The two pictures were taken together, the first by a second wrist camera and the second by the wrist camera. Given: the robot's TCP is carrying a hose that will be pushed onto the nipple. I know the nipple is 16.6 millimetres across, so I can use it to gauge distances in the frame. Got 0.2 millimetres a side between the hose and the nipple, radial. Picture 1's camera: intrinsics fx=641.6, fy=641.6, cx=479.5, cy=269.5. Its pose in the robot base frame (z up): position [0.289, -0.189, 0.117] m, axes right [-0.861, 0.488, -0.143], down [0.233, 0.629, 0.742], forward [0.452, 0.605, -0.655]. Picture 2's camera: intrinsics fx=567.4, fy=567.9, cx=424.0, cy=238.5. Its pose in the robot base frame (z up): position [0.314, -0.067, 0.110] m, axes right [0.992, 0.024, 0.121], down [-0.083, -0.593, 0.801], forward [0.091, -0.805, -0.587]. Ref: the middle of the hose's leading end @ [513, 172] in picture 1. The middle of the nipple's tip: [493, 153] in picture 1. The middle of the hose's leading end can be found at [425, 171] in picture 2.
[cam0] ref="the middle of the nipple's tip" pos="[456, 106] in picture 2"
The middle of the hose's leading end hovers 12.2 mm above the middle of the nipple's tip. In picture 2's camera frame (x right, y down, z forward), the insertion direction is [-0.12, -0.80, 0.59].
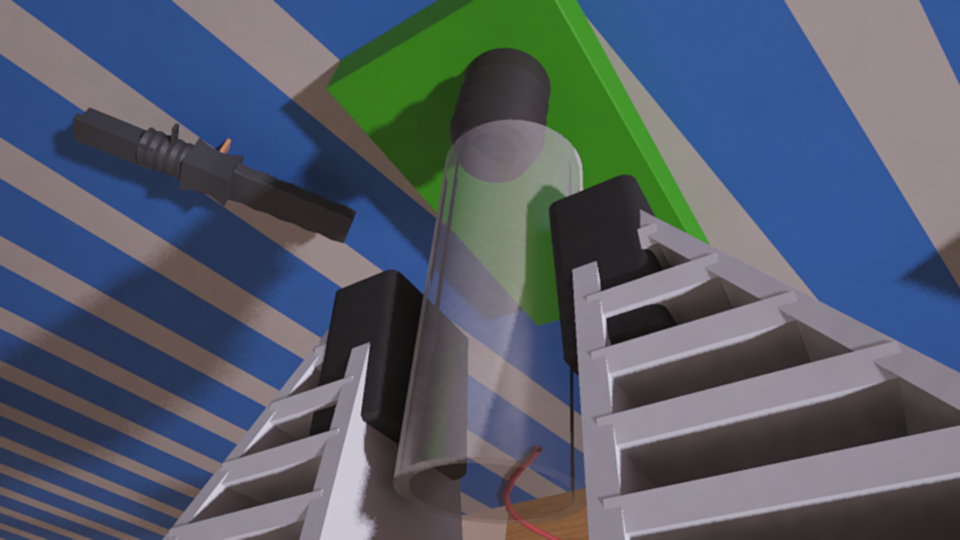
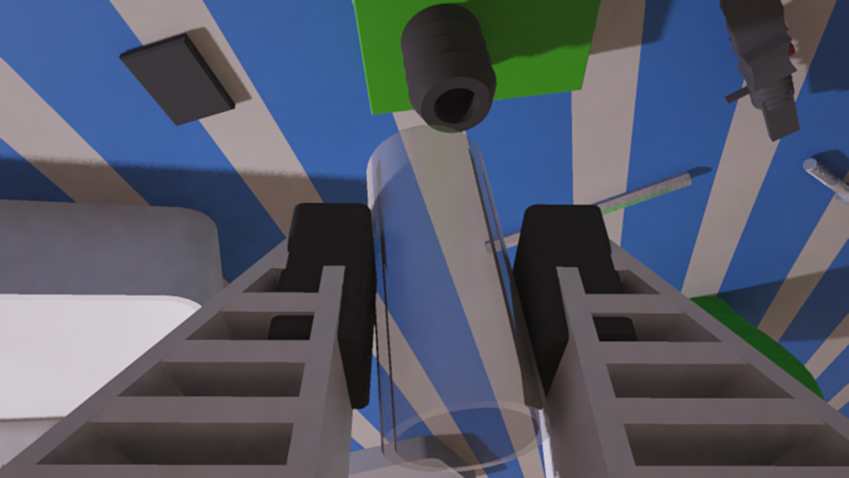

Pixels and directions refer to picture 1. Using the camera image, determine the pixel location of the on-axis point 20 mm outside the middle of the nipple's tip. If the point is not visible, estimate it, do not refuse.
[475, 237]

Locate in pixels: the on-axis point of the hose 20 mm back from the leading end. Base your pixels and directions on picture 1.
[505, 281]

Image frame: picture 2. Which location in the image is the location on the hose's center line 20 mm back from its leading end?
[439, 261]

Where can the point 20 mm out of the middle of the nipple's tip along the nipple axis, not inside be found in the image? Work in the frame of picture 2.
[475, 189]

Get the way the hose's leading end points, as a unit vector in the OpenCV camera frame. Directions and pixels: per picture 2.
[-0.10, -0.75, 0.66]

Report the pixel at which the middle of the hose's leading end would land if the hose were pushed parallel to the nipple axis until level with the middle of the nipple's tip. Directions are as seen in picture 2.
[417, 123]

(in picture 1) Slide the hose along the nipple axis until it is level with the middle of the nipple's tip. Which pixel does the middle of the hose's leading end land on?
[521, 123]

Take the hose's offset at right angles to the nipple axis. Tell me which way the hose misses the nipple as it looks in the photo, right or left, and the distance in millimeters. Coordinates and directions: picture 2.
Left, 7.6 millimeters

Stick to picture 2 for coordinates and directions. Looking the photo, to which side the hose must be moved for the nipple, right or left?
Right

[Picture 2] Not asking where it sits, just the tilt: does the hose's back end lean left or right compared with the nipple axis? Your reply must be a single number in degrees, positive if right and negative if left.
0

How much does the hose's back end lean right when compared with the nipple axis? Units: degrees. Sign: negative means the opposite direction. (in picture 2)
0

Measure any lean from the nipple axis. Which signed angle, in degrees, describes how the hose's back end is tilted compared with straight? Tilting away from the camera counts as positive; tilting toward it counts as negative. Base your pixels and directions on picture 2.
-5°

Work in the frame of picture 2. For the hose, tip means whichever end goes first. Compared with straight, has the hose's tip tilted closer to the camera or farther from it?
Farther from the camera.

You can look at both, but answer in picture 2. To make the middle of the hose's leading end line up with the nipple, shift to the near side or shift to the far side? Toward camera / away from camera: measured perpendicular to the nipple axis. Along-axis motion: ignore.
near side

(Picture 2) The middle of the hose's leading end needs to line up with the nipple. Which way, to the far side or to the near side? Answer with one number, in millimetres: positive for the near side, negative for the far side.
+2.0

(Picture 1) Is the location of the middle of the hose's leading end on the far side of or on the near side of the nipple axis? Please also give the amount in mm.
6.9 mm to the near side

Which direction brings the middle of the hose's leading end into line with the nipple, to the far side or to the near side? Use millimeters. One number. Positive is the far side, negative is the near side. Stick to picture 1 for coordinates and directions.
+6.9

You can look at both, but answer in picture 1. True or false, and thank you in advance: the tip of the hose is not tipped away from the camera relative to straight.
True
